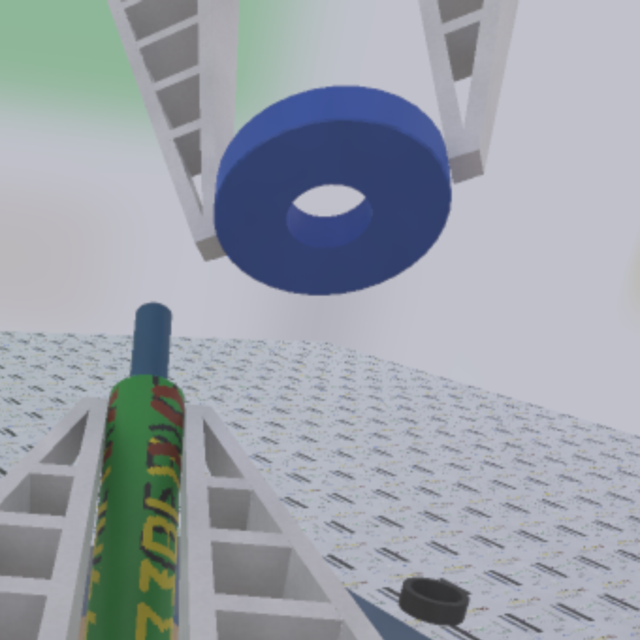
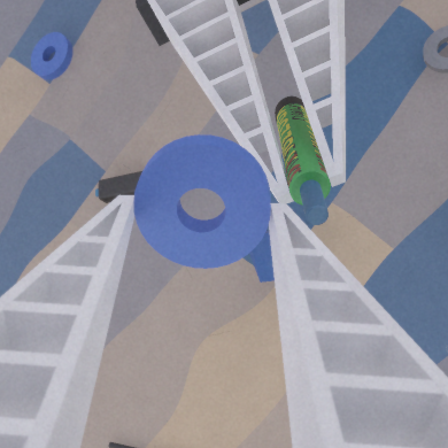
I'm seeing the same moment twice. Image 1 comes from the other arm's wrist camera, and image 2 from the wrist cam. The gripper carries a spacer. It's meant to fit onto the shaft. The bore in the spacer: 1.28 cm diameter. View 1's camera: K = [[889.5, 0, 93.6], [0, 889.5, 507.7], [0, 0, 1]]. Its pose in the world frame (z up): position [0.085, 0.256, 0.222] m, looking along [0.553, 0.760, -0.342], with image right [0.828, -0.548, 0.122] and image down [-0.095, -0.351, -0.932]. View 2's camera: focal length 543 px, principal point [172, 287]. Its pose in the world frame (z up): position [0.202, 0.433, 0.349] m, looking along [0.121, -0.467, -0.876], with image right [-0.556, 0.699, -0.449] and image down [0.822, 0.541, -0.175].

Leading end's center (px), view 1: [328, 217]
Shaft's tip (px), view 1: [153, 312]
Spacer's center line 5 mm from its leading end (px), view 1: [328, 194]
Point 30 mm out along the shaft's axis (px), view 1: [163, 192]
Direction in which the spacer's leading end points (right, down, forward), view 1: [-0.13, 0.87, -0.47]
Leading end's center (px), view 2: [203, 198]
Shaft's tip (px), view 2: [317, 216]
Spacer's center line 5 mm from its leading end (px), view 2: [201, 207]
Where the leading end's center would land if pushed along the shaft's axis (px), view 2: [204, 191]
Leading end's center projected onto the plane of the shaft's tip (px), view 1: [329, 238]

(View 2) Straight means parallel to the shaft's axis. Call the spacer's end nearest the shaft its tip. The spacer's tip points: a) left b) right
b

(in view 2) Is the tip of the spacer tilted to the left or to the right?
The tip is tilted to the right.

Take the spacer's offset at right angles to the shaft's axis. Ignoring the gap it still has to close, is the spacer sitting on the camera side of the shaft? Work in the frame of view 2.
Yes

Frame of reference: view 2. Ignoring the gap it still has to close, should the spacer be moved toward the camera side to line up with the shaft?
No
